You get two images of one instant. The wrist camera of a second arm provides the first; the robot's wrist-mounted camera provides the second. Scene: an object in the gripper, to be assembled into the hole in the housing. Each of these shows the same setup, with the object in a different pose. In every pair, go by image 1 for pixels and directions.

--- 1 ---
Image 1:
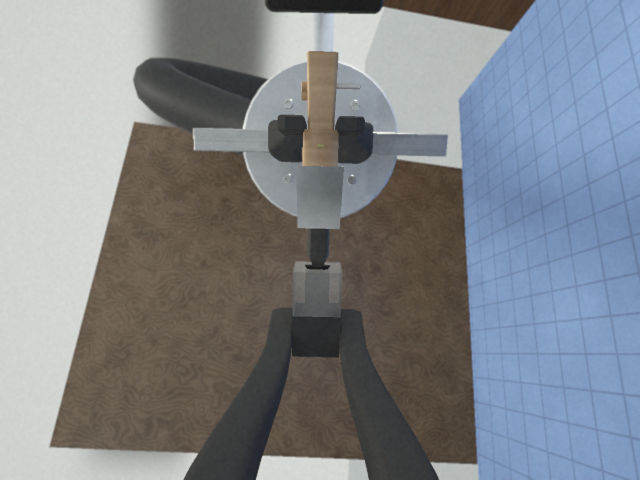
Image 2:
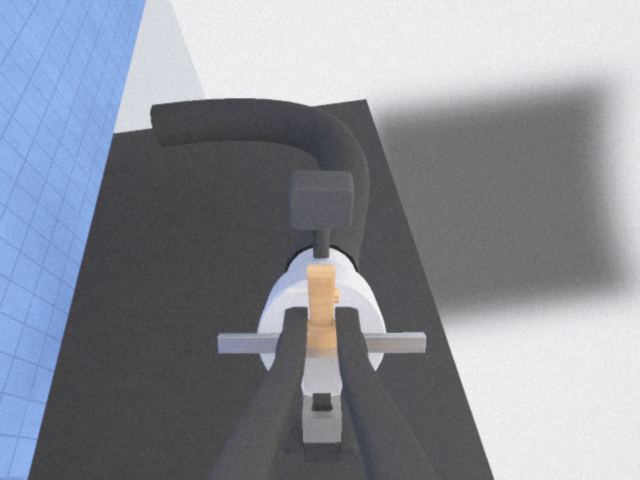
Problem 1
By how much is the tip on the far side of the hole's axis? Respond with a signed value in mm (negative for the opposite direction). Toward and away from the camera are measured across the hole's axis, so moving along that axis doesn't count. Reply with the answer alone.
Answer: 0.0
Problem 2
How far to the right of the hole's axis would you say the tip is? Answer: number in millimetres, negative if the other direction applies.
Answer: 0.0
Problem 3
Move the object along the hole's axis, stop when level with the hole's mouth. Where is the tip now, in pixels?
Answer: (317, 267)
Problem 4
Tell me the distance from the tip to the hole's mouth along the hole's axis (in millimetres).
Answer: 0.2 mm

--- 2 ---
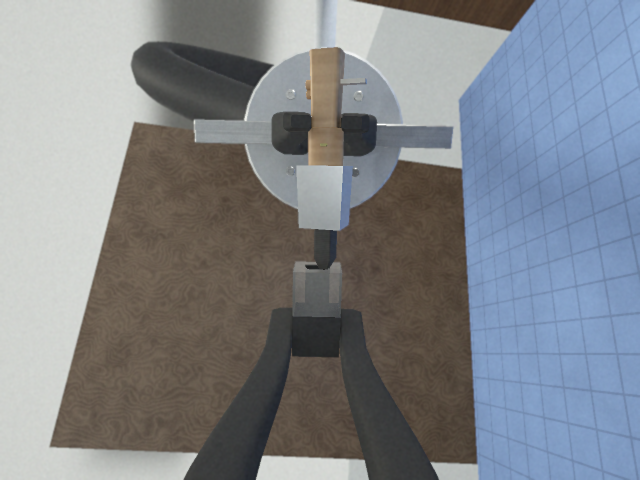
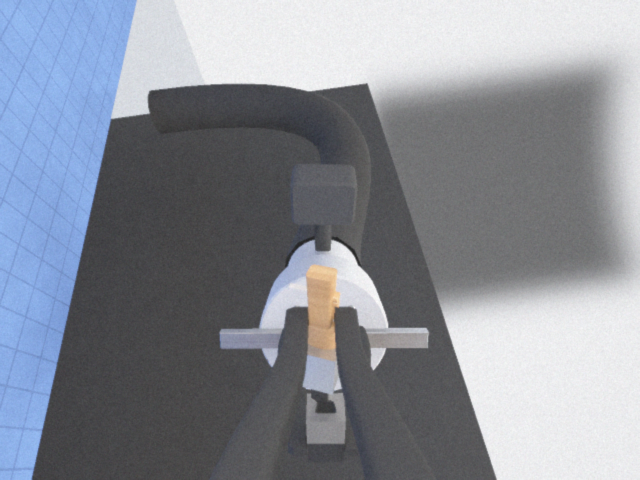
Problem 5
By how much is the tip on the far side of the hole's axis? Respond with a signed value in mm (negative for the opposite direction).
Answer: -2.4
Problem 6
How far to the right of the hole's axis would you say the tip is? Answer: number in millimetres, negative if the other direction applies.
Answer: 1.9
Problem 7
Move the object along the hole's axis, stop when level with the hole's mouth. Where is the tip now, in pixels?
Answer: (323, 269)
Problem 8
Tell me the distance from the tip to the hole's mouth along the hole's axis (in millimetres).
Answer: 0.3 mm

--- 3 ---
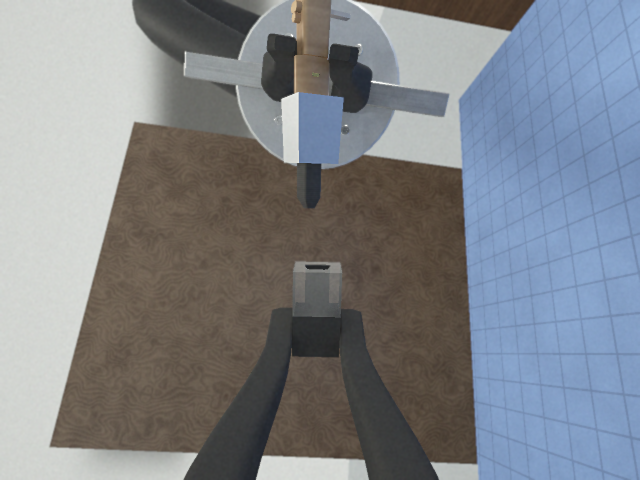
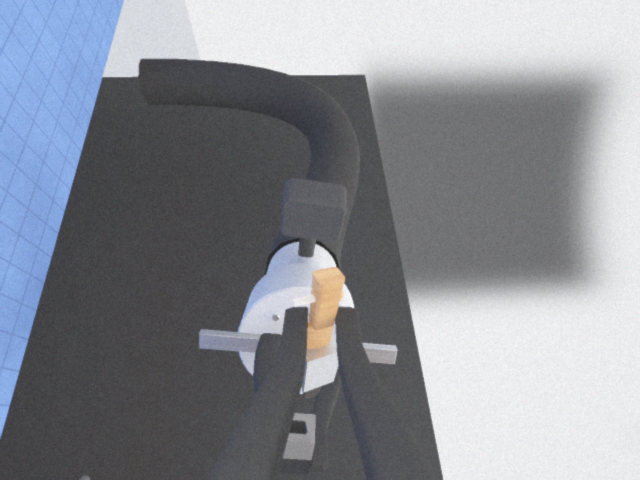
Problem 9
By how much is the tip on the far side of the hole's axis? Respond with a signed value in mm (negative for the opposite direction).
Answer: -2.4
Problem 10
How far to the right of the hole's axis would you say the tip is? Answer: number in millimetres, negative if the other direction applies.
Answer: -2.8
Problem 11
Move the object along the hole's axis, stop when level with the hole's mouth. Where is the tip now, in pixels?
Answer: (308, 269)
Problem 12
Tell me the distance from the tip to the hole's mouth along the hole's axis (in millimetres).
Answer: 18.7 mm

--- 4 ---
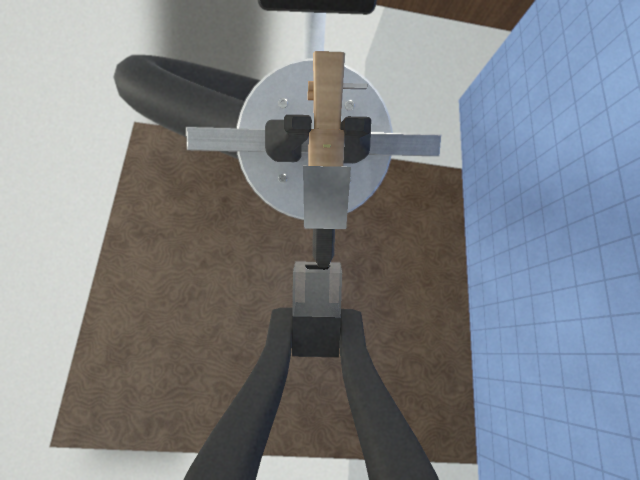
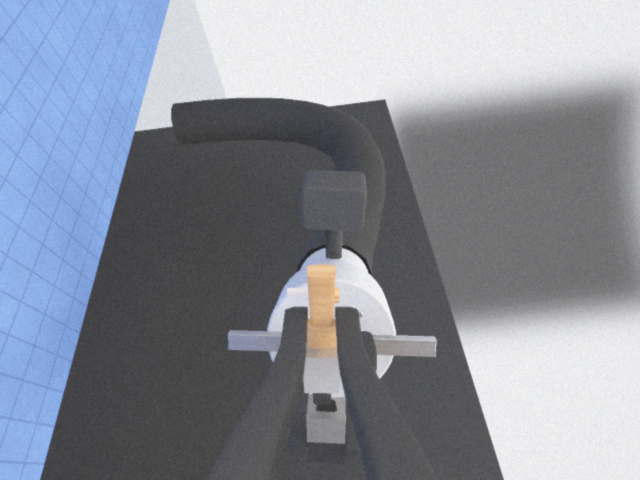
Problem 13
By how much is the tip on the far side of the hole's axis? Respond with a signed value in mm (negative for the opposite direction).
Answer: -0.1
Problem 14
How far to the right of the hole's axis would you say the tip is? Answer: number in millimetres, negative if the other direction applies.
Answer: 1.7
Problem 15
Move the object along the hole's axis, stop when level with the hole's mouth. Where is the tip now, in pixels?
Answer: (323, 267)
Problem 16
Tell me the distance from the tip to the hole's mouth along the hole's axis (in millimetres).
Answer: 0.2 mm
